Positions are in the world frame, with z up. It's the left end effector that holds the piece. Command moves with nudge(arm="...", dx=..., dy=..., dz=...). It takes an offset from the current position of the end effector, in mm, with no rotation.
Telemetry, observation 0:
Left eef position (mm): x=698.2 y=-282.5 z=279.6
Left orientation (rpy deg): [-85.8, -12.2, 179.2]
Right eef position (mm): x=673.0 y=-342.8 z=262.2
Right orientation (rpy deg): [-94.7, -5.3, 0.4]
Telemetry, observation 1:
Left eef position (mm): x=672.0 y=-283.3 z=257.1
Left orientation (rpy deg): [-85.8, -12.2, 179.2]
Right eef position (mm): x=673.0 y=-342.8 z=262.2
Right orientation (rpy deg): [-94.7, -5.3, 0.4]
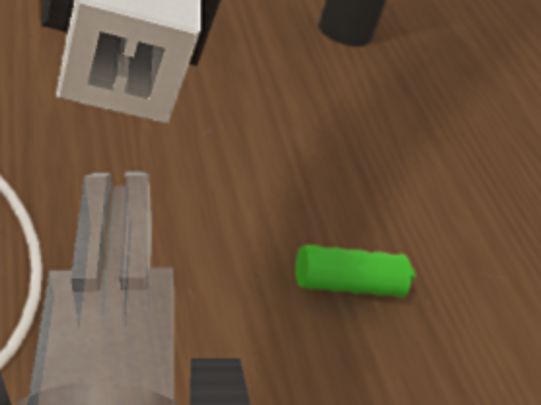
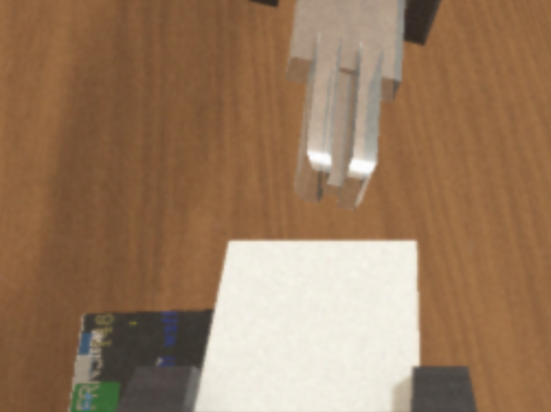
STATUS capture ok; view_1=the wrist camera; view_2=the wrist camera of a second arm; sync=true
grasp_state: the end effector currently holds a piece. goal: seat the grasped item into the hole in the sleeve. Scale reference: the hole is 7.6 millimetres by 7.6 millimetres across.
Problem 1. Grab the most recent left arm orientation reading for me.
[-85.8, -12.2, 179.2]
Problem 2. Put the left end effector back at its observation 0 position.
nudge(arm="left", dx=26.2, dy=0.8, dz=22.5)
